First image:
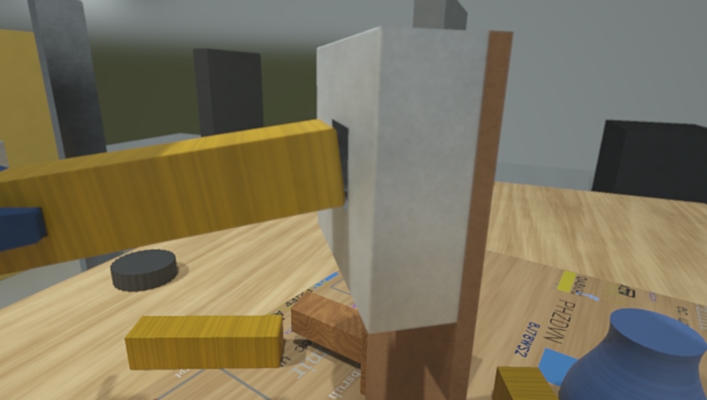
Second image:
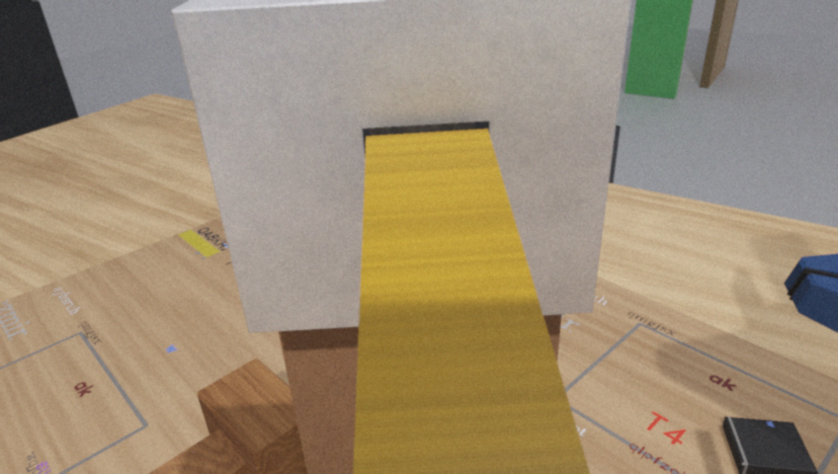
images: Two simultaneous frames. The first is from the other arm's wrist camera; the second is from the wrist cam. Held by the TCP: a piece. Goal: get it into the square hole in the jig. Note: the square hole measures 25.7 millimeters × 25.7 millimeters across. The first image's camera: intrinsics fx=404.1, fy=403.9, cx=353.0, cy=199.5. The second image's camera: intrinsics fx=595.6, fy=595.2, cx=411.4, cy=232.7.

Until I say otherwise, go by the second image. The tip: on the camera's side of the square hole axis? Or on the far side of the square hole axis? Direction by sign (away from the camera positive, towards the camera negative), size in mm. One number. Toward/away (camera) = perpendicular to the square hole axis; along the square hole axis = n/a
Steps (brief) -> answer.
The second image: tip at (428, 181), square hole at (428, 182)
The first image: tip at (333, 159), square hole at (339, 162)
Let g be the gap along the axis, d the offset away from the second image's camera, and s the offset to the right in the second image
s ≈ 0.1 mm
In the second image it looks -0.2 mm out along the axis: 0.42 g + 0.91 d = -0.2
In the first image it looks 1.7 mm out along the axis: 0.98 g + 0.03 d - 0.2 s = 1.7
Solving: g = 1.8 mm, d = -1.0 mm
Answer: -1.0

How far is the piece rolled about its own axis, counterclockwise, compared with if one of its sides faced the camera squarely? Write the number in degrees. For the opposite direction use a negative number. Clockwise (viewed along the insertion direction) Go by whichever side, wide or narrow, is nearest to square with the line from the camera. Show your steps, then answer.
Across its tip, its midline runs from (375, 184) to (481, 178)
Square to the camera, that would run from (375, 187) to (481, 175)
So it's rolled about 4° clockwise
Answer: -4

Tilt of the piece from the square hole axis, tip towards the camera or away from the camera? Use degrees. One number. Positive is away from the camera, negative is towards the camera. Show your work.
If it were straight, the piece would be seen about 25° from end-on
It's seen about 33° from end-on
Its rear end leans 33 - 25 = 8° away from the camera, so its tip points towards the camera
Answer: -8

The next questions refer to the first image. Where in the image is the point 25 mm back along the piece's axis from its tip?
(255, 173)

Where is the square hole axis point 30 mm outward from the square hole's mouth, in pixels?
(243, 165)

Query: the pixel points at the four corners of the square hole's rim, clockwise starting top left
(331, 118), (348, 128), (347, 213), (331, 190)

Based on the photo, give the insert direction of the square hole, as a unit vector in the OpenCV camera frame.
[0.97, -0.05, 0.23]

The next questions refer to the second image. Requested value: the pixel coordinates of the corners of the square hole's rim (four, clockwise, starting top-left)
(361, 128), (489, 120), (488, 231), (372, 238)

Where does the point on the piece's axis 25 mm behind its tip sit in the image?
(437, 259)

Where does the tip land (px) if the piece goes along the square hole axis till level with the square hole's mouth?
(428, 177)

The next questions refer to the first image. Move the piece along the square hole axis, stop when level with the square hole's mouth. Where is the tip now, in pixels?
(339, 159)

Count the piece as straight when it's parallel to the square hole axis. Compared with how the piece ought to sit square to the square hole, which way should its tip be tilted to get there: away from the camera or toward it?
Away from the camera

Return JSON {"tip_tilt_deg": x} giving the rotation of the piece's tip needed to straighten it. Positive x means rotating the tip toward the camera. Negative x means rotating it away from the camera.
{"tip_tilt_deg": -2}

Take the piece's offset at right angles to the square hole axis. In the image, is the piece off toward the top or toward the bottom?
Top

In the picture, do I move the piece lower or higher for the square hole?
Move it lower in the picture.
